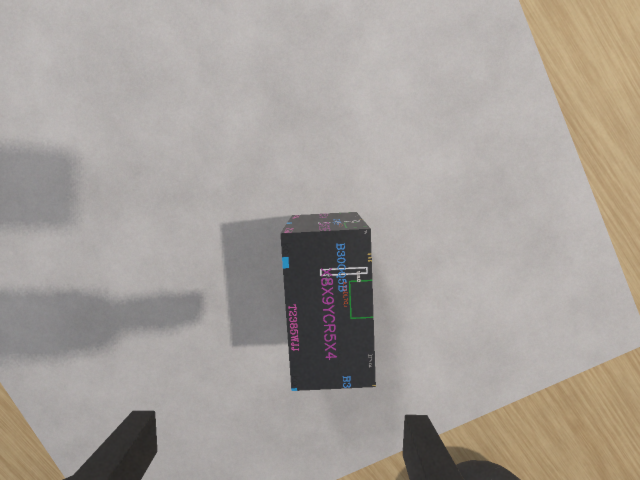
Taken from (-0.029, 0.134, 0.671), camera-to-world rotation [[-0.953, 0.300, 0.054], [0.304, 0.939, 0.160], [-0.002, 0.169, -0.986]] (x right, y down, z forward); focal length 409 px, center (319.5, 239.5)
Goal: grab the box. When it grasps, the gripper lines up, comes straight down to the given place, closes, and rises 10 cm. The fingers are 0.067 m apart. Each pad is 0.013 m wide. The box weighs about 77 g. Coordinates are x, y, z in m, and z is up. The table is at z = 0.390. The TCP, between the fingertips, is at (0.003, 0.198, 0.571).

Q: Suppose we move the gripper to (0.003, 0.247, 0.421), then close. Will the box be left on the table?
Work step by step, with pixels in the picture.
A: Open fingertips: (275, 352) and (378, 353)
Their height above the table: 0.031 m
Way in: clear.
The fingers overlap it by 0.051 m from their tips.
Width at the pads: 0.045 m
Once gripped, the pads press on it head-on.
Weight: about 77 g
Center of mass: (328, 289), 0.042 m horizontally from the middle of where it's gripped
The pads can hold that.
Answer: No

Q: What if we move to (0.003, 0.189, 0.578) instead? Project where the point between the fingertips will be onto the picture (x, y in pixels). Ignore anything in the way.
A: (265, 419)

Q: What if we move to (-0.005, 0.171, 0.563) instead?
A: (278, 325)

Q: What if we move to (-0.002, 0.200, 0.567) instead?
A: (302, 427)

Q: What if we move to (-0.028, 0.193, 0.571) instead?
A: (385, 384)
